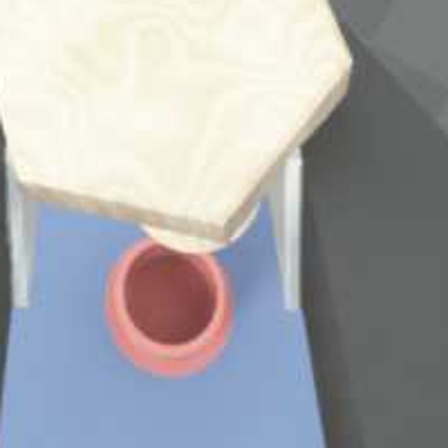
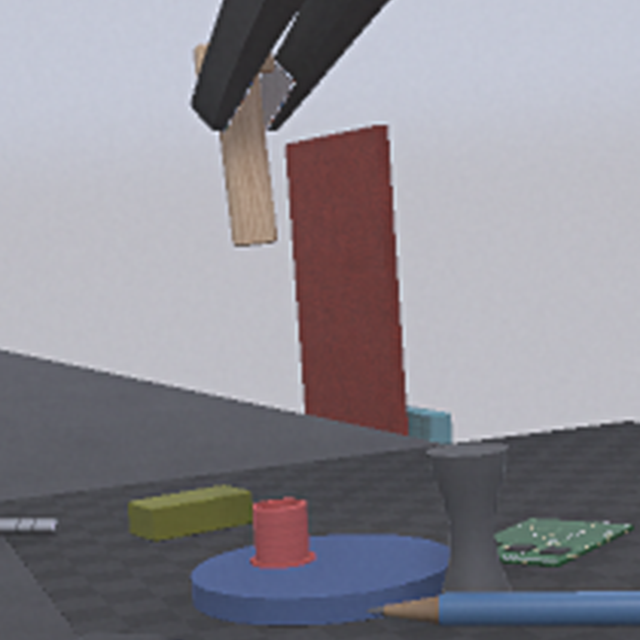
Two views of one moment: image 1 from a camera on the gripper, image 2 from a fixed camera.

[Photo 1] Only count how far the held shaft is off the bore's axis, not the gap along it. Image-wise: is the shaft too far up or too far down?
Too far up

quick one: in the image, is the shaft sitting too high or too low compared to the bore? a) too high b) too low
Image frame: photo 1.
a

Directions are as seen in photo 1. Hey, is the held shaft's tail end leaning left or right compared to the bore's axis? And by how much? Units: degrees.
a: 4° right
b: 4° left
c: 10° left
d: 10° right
b

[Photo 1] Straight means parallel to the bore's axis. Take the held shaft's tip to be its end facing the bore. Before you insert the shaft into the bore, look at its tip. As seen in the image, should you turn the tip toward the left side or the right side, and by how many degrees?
The left side, 4 degrees

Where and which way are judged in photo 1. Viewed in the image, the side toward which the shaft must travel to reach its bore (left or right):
Left

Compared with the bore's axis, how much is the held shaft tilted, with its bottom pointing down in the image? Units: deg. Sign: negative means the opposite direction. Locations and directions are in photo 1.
0
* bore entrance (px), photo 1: (170, 293)
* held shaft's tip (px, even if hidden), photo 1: (193, 179)
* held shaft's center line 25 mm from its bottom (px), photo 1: (181, 135)
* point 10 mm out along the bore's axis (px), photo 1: (170, 286)
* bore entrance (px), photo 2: (279, 504)
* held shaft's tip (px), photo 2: (255, 244)
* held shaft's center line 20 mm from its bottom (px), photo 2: (248, 184)
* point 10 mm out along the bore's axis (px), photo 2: (276, 475)
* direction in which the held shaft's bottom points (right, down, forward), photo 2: [0.11, 0.98, 0.17]
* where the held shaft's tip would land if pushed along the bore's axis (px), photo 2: (275, 502)
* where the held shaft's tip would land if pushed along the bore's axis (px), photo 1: (182, 271)
